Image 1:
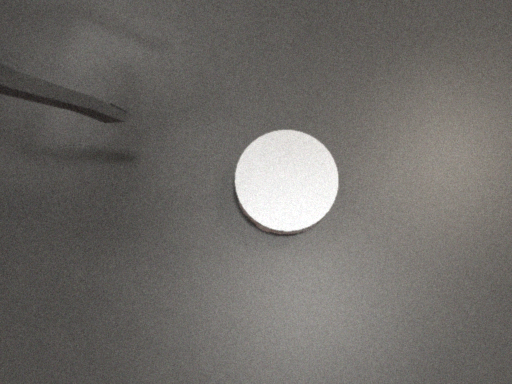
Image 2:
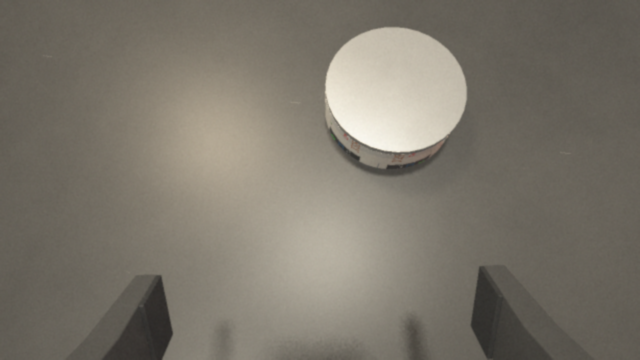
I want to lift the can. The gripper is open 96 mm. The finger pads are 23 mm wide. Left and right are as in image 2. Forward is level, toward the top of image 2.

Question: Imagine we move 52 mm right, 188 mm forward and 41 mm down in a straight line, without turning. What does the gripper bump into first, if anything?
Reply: Nothing
